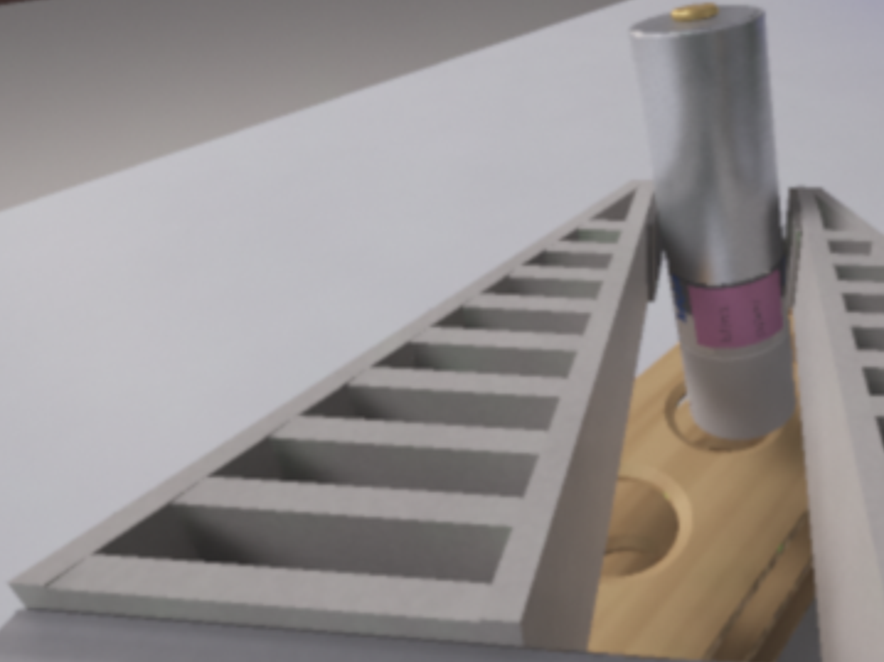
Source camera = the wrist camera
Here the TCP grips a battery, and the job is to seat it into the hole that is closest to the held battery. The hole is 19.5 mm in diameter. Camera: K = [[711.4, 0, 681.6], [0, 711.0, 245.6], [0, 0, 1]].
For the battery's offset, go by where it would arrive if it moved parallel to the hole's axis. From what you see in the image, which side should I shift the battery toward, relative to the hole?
The left

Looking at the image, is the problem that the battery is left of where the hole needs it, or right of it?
It's right of it.

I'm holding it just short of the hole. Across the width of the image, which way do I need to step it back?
To the left.

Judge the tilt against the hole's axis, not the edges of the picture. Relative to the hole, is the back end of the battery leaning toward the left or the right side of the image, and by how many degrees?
Toward the left side, 9 degrees

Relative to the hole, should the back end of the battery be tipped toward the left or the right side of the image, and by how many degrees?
Toward the right side, 9 degrees

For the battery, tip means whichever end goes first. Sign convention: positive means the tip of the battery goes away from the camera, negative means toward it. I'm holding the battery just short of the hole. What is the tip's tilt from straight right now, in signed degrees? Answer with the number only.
-3

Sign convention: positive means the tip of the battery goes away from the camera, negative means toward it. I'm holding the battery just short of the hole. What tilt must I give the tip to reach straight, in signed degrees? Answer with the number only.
3

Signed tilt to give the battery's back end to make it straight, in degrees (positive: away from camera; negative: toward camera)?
-3°

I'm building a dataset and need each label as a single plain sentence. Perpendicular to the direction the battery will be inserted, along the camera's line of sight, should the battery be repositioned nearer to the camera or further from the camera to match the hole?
It should be repositioned further from the camera.

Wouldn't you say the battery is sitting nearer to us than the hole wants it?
Yes

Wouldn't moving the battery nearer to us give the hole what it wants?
No
